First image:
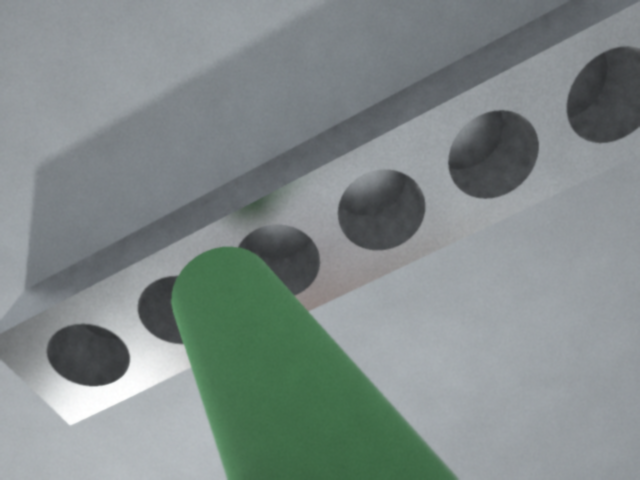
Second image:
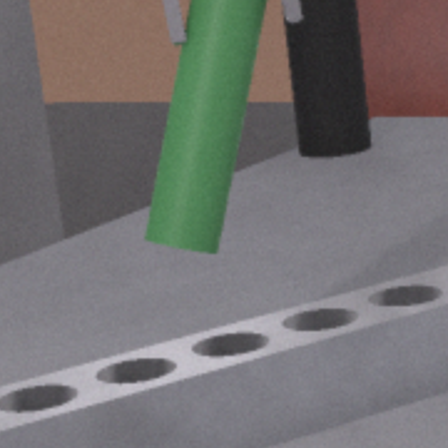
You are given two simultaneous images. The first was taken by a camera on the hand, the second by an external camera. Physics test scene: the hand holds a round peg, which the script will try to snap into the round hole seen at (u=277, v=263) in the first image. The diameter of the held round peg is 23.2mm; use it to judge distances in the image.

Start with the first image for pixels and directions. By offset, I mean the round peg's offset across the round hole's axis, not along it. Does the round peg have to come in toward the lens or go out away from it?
out
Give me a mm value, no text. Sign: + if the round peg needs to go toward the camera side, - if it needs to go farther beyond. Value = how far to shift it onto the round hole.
-8.1
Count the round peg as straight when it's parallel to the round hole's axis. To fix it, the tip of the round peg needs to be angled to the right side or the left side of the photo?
It needs to be angled to the right side.
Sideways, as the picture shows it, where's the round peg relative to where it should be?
Too far left
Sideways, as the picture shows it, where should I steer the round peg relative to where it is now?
Further right
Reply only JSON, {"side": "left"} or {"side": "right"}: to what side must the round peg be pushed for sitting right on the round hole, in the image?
{"side": "right"}
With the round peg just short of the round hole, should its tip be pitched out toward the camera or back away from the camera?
Out toward the camera
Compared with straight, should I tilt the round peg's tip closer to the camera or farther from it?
Closer to the camera.
